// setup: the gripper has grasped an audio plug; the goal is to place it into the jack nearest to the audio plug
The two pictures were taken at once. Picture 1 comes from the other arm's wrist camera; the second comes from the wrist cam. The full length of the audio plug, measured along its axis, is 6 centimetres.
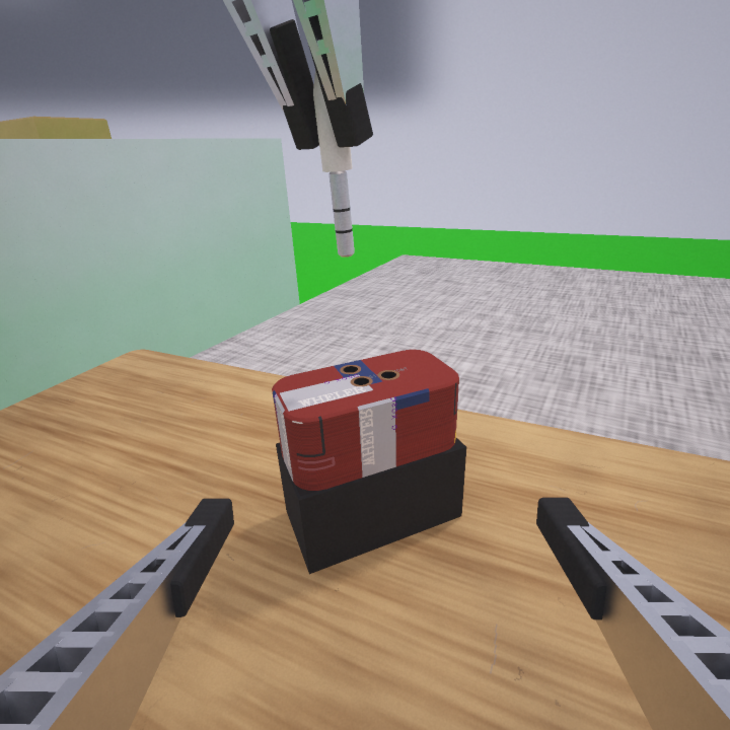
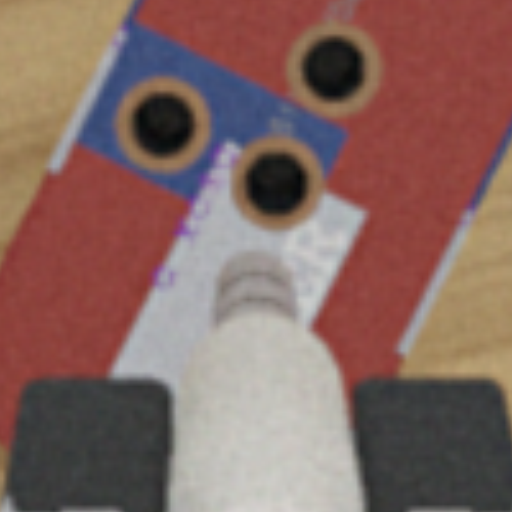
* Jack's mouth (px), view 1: (361, 381)
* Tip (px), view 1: (346, 255)
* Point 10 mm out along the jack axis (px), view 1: (360, 360)
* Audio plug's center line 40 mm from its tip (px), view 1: (334, 137)
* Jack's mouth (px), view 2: (276, 183)
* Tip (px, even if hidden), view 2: (255, 287)
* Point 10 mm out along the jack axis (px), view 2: (278, 195)
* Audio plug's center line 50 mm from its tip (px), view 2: (264, 500)
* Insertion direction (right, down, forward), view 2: [0.03, 0.10, 0.99]
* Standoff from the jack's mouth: 54.5 mm
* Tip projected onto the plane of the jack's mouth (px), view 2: (252, 202)
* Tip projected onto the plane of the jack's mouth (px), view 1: (354, 381)

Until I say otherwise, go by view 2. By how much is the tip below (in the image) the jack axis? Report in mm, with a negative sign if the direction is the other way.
1.9

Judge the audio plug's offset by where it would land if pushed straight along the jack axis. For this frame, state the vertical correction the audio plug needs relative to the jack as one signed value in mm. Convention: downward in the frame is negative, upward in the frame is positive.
+1.9 mm

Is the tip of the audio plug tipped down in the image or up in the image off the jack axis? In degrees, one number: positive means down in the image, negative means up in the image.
-4.0

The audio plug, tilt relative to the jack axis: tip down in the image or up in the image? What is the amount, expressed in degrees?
Up, 4.0 deg
